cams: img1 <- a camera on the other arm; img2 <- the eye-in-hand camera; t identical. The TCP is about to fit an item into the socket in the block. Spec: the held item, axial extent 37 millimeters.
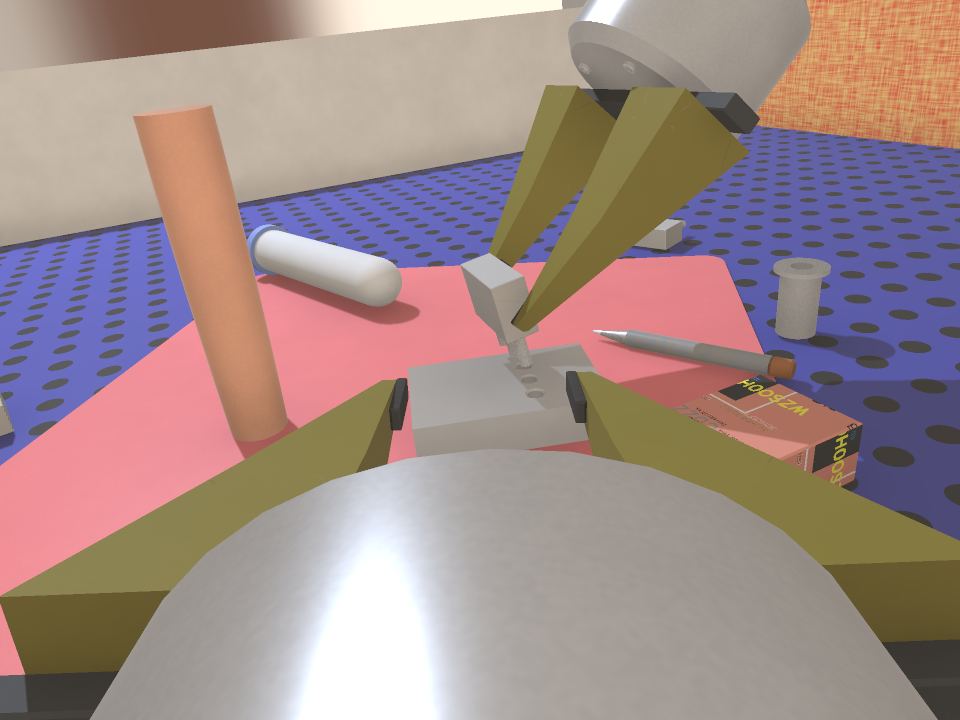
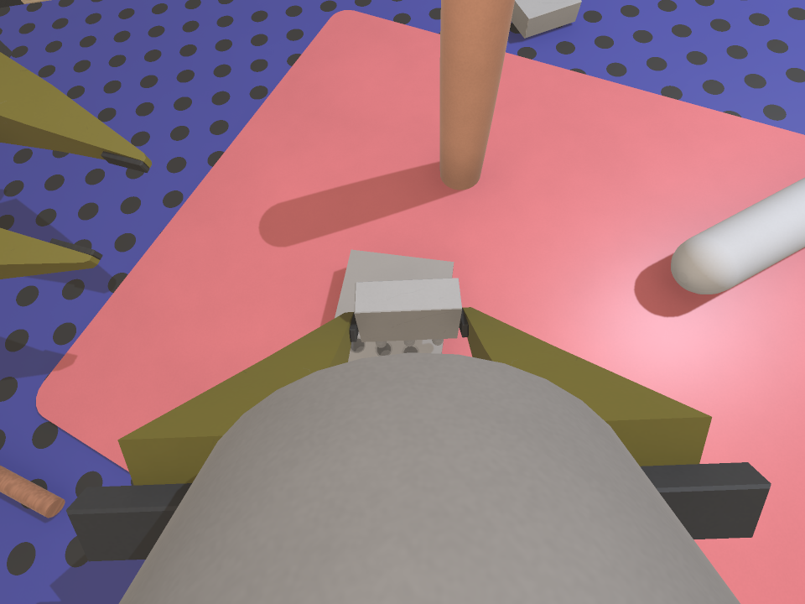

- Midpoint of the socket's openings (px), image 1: (529, 378)
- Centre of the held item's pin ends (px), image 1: (515, 353)
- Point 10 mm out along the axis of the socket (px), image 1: (527, 355)
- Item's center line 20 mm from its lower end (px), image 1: (501, 308)
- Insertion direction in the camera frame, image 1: [0.10, 0.90, 0.43]
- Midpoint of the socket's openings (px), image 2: (383, 348)
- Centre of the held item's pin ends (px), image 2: (409, 341)
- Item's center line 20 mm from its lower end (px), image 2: (408, 318)
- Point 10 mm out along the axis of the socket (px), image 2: (381, 342)
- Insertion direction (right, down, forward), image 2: [0.06, 0.37, 0.93]
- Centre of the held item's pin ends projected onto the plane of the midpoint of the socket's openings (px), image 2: (410, 345)
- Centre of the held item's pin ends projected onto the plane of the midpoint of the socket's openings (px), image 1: (516, 367)
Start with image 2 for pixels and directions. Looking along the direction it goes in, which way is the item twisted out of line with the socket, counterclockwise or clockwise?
It's twisted 11.7° counterclockwise out of line.
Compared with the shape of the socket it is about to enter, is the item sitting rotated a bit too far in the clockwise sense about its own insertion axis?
No
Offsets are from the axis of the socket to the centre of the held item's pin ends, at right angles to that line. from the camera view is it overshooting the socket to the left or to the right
to the right
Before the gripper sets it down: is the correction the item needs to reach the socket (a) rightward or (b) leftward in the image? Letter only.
b
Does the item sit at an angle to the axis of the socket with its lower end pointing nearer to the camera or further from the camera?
Nearer
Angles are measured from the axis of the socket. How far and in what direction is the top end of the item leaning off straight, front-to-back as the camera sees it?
9.6° away from the camera
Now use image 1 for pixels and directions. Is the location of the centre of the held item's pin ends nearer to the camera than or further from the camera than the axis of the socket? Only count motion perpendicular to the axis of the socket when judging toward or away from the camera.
Further
